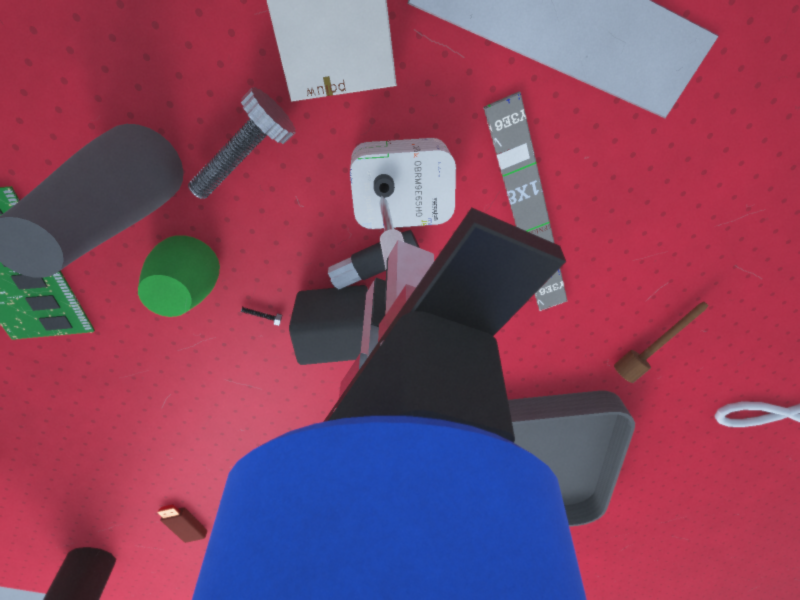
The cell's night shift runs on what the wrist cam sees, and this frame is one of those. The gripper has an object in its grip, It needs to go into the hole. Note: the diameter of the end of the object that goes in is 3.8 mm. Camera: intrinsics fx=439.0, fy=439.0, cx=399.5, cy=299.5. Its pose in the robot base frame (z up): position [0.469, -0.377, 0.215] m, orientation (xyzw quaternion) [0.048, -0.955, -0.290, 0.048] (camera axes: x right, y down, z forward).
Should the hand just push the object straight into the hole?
Not yet. Swing the object's rear end 4° left and 13° towards the camera, pivoting on its leading end. Move the object 1 mm right. Then guide it straight in.
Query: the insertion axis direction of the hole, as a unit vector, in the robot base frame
[0.00, 0.00, -1.00]
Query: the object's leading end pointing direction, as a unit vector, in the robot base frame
[0.12, -0.21, -0.97]
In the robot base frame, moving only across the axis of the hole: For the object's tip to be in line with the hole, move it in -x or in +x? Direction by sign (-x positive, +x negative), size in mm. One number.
+1
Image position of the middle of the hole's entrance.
(384, 188)
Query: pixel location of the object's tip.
(381, 195)
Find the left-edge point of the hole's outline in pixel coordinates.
(378, 188)
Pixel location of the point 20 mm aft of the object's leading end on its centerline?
(388, 223)
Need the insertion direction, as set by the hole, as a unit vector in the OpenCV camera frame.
[-0.06, -0.56, 0.83]
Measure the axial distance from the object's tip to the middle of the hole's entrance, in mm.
8
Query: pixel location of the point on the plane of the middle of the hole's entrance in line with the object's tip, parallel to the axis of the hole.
(381, 189)
